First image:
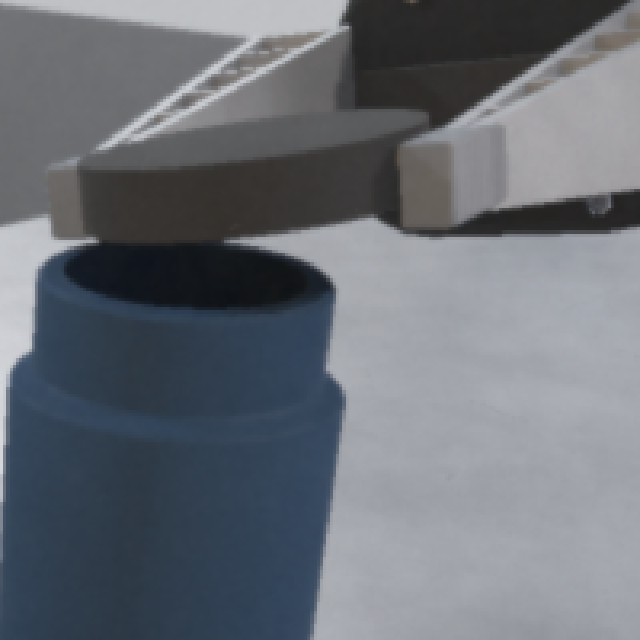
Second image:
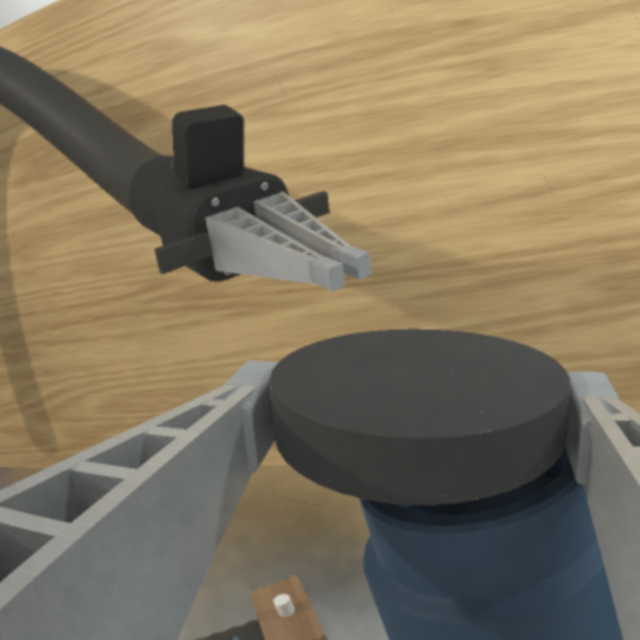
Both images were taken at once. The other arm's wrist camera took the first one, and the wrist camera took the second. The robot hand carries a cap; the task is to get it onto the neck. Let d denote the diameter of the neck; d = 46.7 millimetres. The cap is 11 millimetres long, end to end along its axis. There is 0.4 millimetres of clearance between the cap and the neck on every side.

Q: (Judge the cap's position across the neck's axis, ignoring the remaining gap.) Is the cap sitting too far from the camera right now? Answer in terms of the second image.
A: No
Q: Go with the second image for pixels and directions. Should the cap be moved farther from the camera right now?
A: Yes
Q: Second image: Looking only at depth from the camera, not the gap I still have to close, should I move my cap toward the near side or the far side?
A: Toward the far side.
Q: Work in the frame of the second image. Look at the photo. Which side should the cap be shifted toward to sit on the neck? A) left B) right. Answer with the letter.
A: B
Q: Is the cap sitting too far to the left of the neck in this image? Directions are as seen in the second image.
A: Yes
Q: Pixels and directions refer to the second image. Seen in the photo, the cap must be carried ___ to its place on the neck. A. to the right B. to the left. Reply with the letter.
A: A
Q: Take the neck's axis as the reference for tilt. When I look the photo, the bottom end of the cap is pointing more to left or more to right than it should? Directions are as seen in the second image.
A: left
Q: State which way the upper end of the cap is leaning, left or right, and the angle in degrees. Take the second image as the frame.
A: Right, 12 degrees
